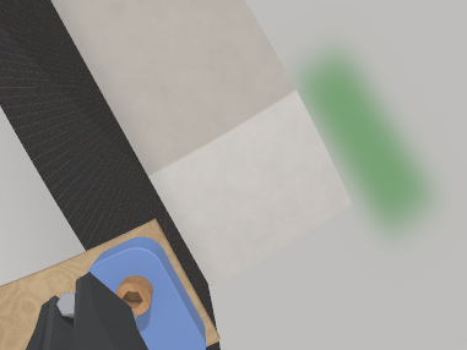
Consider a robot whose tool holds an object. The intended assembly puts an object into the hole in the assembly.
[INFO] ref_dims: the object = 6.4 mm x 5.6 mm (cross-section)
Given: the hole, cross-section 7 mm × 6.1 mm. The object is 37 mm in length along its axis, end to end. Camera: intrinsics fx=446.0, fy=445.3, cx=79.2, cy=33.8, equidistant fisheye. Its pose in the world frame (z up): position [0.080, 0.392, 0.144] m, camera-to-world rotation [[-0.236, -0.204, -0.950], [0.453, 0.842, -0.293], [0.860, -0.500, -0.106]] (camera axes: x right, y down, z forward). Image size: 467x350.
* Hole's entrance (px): (132, 299)
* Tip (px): (127, 318)
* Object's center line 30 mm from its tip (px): (81, 307)
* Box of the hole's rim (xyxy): [122, 291, 142, 308]
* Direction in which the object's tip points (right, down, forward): [0.45, 0.61, 0.65]
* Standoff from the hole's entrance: 14.5 mm
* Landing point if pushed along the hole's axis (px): (133, 301)

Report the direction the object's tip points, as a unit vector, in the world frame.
[-0.85, 0.53, 0.01]

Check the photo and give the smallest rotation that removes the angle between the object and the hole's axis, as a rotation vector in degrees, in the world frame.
[0, -1, 32]

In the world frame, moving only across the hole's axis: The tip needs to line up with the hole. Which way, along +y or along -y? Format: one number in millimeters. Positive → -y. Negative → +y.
0.6

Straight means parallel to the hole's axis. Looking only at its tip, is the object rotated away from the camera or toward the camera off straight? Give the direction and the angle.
Away from the camera, 24°

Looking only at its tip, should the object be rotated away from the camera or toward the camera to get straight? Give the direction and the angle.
Toward the camera, 24°

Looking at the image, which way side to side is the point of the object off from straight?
Right

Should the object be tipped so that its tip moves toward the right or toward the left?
Its tip should move toward the left.
